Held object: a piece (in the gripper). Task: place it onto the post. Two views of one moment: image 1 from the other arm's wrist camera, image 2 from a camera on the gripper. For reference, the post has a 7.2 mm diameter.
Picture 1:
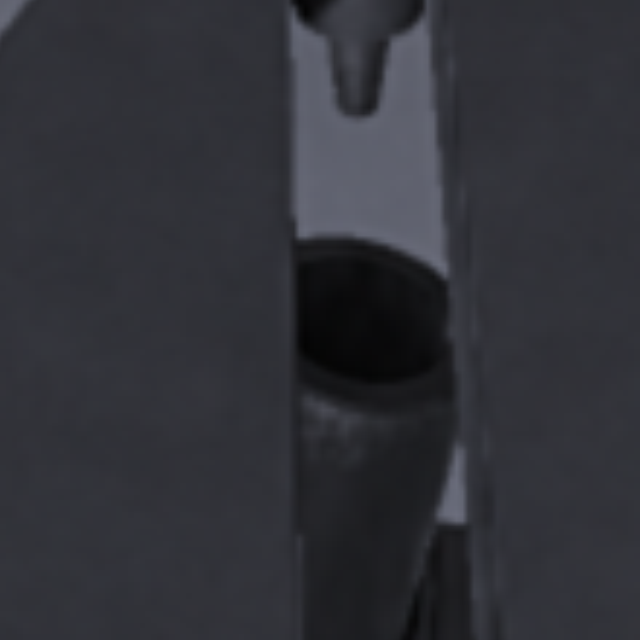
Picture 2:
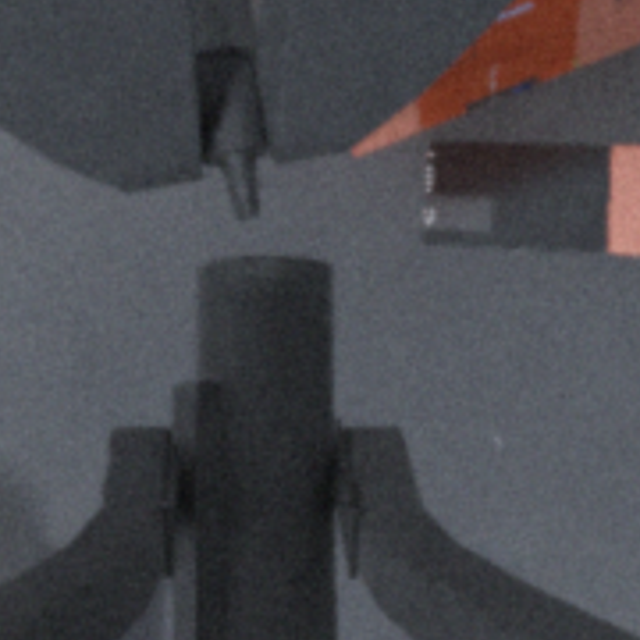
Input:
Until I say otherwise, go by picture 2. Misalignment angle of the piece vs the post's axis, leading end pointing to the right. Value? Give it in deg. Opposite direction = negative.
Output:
11
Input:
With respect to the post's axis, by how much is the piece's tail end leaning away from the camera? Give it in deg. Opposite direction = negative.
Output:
1
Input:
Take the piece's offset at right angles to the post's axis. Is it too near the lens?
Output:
Yes
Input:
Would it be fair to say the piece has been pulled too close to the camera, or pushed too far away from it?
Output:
pulled
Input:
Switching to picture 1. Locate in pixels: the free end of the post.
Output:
(357, 104)
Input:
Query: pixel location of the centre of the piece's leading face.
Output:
(360, 318)
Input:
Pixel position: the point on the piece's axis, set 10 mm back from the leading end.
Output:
(318, 473)
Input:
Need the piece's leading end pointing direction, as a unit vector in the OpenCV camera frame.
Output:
[0.19, -0.87, -0.45]
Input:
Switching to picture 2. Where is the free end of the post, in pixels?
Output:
(248, 218)
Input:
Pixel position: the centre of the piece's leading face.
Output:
(264, 265)
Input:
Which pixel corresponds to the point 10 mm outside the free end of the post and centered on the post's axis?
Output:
(269, 321)
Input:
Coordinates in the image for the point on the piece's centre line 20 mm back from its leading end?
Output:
(265, 492)
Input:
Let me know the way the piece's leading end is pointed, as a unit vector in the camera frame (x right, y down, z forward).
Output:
[0.00, -0.99, 0.15]
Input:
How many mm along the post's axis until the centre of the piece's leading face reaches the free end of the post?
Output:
6.0 mm
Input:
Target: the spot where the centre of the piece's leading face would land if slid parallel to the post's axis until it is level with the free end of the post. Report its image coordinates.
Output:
(251, 200)
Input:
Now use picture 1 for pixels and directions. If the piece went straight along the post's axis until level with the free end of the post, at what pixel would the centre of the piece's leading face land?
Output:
(362, 217)
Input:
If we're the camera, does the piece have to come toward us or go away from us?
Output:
away from us
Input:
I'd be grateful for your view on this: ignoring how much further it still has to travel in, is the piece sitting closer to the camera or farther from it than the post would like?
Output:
closer
